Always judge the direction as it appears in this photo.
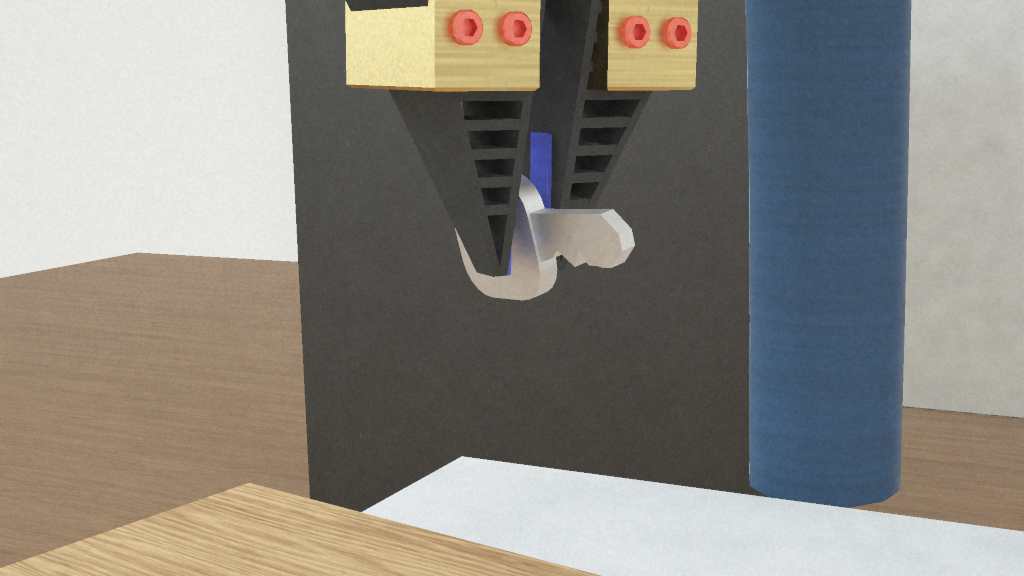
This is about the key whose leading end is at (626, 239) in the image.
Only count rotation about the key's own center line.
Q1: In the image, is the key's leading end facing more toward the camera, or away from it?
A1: toward
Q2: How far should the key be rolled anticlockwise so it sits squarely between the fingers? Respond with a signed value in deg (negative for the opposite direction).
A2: -13
